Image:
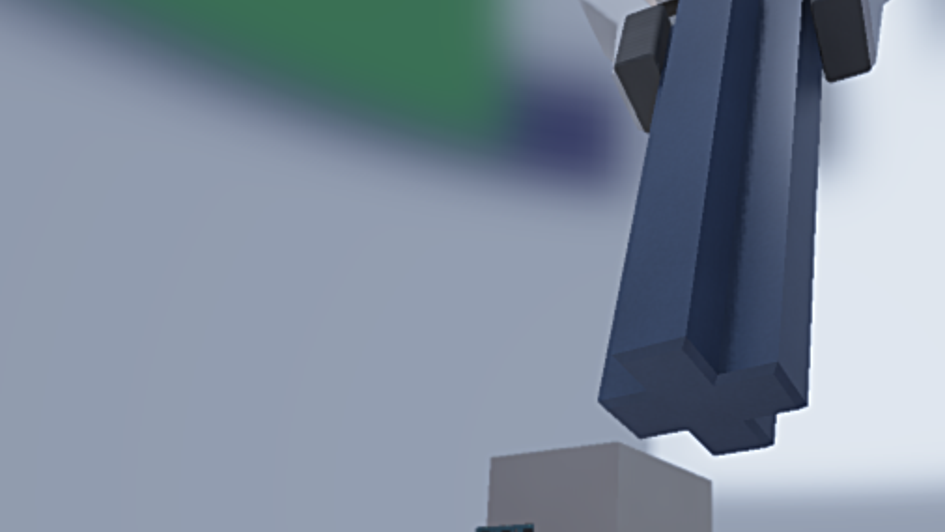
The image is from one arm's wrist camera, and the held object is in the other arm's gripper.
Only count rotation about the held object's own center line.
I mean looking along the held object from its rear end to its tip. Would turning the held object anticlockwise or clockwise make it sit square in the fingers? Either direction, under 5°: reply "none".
anticlockwise

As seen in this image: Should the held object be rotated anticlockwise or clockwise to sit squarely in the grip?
clockwise

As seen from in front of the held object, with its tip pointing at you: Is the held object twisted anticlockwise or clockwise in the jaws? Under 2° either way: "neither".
anticlockwise
